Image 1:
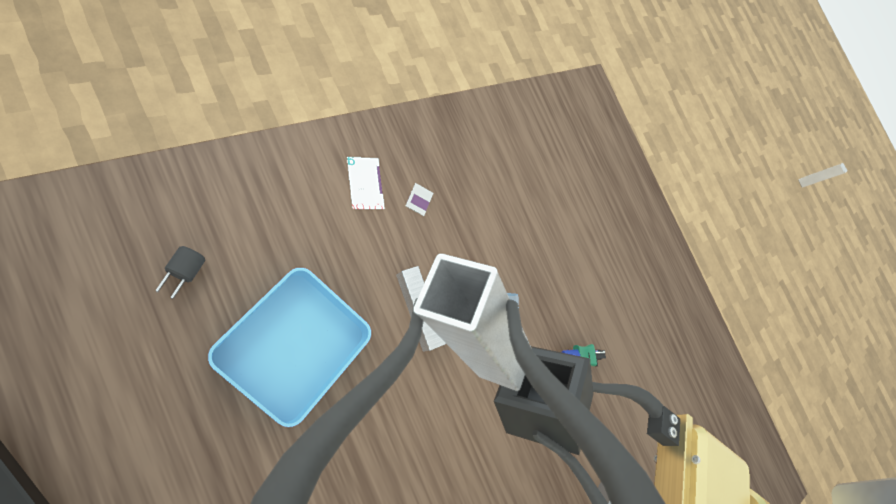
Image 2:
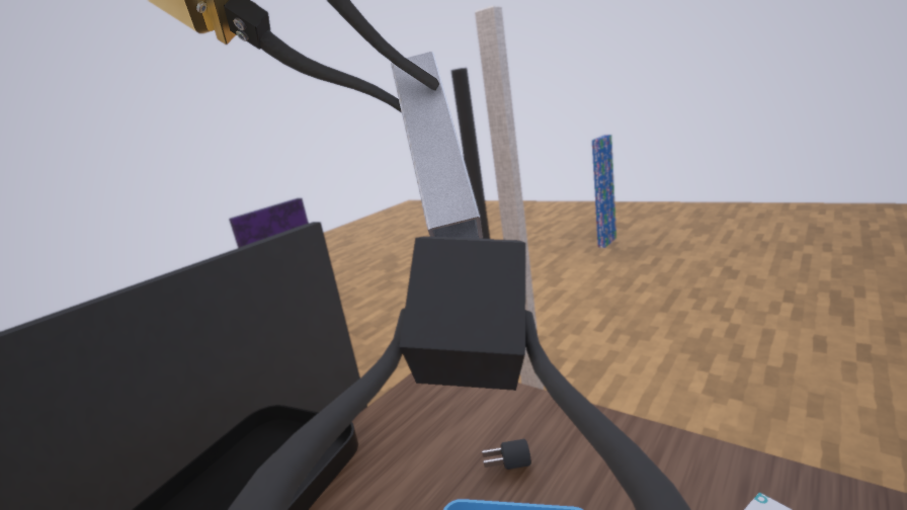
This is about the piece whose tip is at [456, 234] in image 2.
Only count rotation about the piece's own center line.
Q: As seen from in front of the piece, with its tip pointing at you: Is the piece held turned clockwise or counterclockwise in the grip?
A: Counterclockwise
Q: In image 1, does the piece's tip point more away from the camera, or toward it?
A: Away
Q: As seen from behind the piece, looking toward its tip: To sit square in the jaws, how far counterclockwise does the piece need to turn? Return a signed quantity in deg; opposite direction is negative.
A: 20
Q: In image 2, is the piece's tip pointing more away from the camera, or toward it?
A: Toward
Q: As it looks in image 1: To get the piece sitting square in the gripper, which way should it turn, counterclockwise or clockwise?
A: Counterclockwise
